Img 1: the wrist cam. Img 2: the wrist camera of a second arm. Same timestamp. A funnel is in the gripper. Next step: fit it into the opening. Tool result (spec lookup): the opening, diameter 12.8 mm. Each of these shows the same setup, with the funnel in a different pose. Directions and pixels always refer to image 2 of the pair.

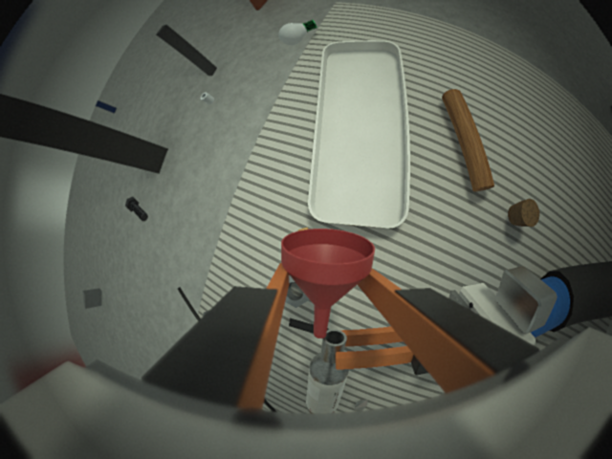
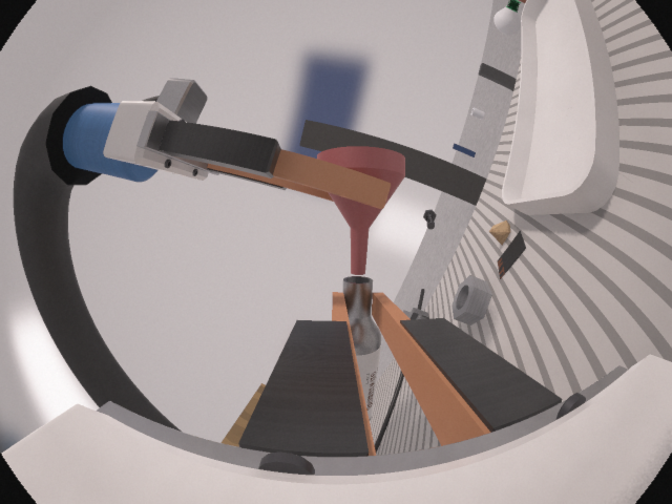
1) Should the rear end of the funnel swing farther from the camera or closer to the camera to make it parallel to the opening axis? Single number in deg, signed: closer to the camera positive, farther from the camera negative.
0

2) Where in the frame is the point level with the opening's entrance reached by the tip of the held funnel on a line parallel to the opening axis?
(358, 275)

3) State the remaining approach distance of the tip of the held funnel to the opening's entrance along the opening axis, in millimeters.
1.1 mm

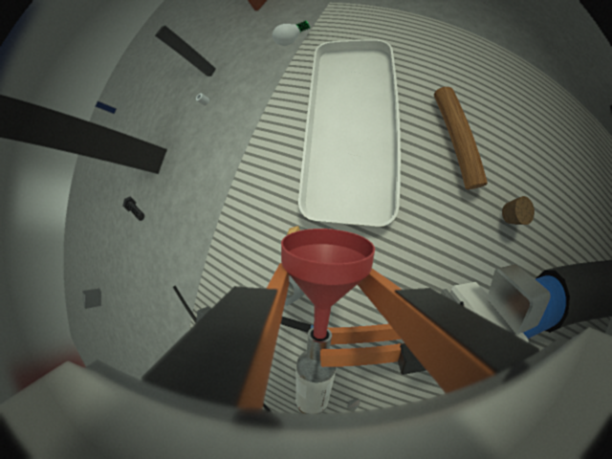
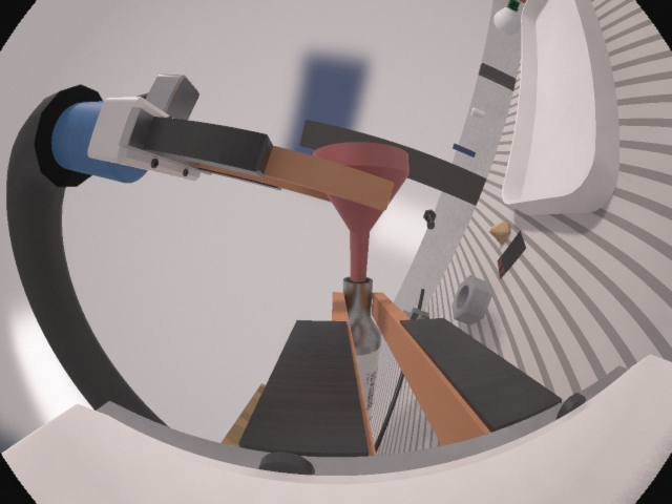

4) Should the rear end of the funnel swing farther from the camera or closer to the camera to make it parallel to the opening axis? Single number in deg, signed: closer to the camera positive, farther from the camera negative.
0

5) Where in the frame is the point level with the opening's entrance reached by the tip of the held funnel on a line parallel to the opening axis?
(358, 279)

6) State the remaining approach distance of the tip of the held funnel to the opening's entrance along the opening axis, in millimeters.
0.1 mm

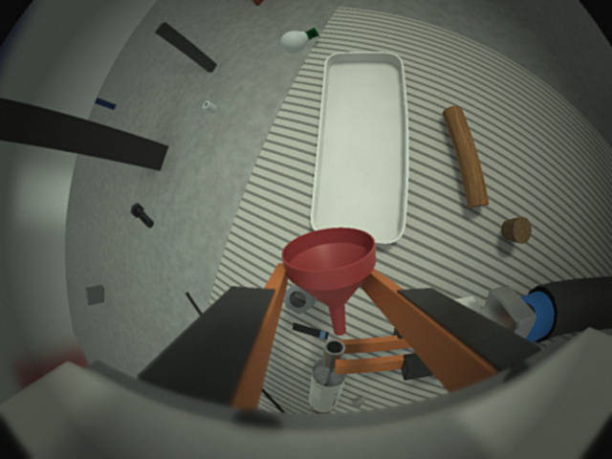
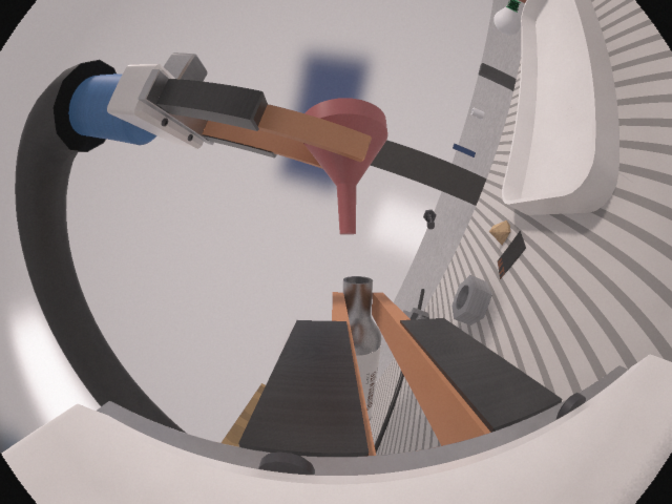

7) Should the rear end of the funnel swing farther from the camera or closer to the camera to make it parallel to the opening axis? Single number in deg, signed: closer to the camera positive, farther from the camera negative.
12

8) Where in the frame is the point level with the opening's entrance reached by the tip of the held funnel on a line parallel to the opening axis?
(346, 280)

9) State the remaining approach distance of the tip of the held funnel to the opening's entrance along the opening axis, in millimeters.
24.0 mm
